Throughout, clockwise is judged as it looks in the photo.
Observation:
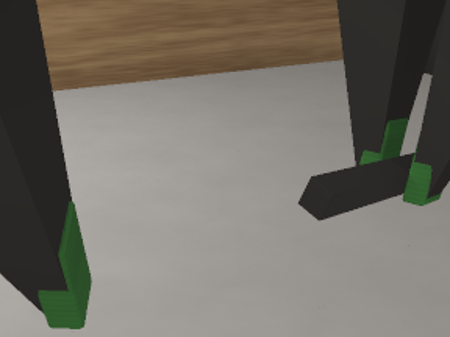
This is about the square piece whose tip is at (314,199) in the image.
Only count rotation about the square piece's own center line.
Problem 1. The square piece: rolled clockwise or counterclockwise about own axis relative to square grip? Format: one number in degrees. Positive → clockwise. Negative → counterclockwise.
20
